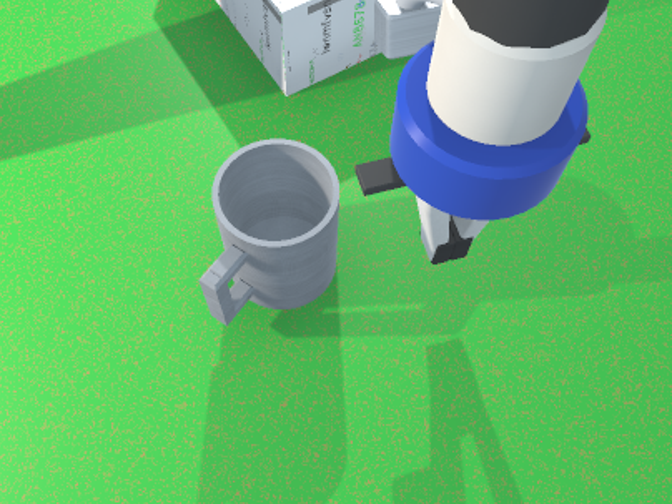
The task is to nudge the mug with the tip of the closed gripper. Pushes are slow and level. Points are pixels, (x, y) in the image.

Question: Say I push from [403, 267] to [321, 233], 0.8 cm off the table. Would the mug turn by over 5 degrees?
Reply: Yes.
